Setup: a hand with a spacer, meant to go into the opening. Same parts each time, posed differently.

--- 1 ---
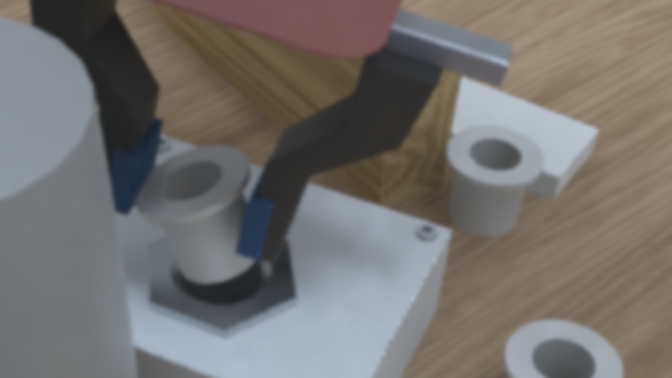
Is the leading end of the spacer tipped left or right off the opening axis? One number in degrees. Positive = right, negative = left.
19
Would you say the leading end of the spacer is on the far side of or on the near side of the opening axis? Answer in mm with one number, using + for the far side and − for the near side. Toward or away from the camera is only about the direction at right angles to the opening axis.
0.0
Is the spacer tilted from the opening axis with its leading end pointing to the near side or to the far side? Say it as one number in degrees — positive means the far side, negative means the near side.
-6
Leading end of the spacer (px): (221, 254)

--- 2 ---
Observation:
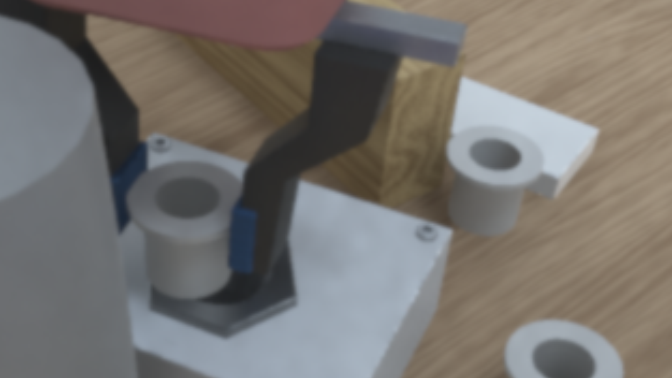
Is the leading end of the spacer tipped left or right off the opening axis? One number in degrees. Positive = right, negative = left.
0
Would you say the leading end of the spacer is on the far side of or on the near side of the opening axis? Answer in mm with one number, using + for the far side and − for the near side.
-1.0
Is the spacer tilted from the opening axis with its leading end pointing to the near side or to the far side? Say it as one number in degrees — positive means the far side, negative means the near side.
-1
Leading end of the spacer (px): (188, 269)

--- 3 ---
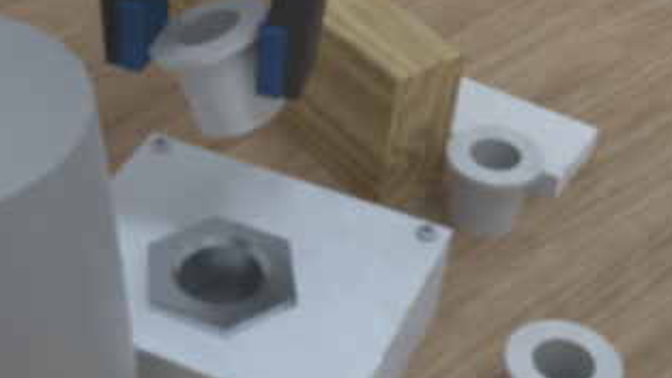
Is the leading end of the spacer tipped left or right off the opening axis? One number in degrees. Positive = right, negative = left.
21
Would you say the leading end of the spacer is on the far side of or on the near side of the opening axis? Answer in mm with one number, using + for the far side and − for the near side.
14.8
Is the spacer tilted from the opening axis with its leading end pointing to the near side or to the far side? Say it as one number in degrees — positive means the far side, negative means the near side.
-7
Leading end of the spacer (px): (242, 111)

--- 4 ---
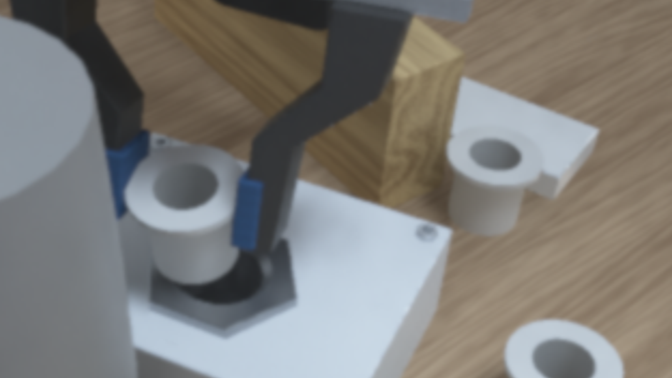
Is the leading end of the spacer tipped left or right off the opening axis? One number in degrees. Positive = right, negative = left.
6
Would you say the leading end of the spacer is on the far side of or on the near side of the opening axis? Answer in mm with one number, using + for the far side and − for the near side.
2.2
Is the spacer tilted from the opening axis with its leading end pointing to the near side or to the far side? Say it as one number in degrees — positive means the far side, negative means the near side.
5
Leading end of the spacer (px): (196, 251)

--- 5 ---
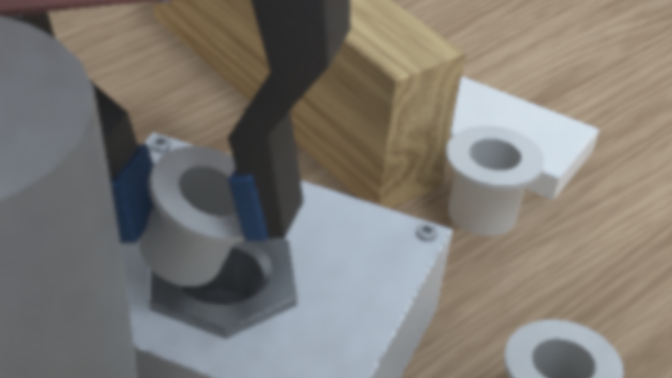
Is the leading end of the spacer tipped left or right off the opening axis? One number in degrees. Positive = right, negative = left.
-18
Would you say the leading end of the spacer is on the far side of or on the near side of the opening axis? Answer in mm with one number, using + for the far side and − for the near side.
0.8
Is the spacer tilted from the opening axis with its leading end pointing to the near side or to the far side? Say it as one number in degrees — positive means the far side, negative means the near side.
6
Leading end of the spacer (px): (180, 251)

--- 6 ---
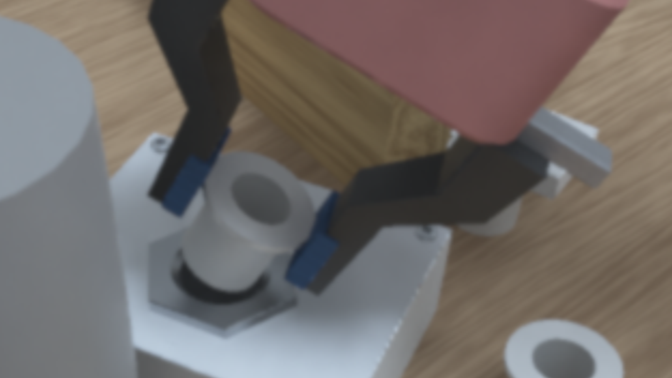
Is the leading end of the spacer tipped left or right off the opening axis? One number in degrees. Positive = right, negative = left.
-24
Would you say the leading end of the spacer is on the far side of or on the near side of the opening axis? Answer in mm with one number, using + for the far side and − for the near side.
0.0
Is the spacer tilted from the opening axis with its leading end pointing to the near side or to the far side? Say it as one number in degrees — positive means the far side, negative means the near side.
7
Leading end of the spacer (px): (221, 255)

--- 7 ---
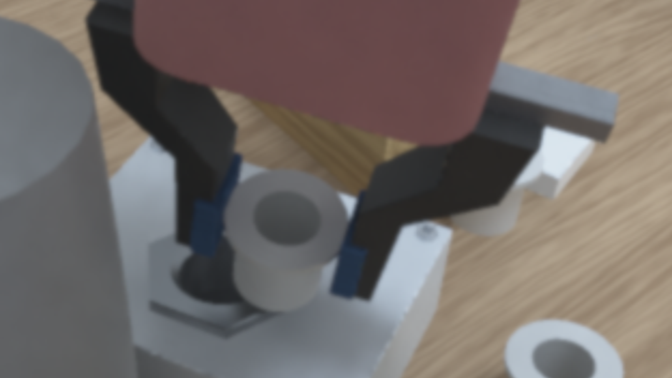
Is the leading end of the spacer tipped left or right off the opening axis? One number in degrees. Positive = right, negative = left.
-3
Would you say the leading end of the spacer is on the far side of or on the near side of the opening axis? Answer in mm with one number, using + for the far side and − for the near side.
-7.0
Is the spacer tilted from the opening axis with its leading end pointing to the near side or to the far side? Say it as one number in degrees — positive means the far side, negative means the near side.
12
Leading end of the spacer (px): (276, 274)

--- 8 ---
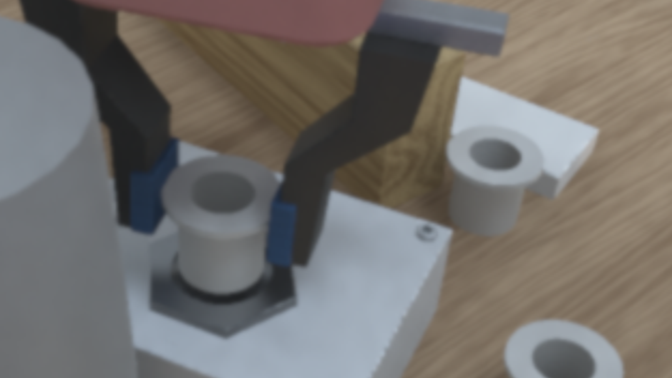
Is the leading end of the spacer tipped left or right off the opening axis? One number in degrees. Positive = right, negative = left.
0
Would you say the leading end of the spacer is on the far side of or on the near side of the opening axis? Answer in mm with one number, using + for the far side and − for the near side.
0.0
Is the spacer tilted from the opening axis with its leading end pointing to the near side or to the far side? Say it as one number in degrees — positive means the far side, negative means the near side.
0
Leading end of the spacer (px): (221, 263)
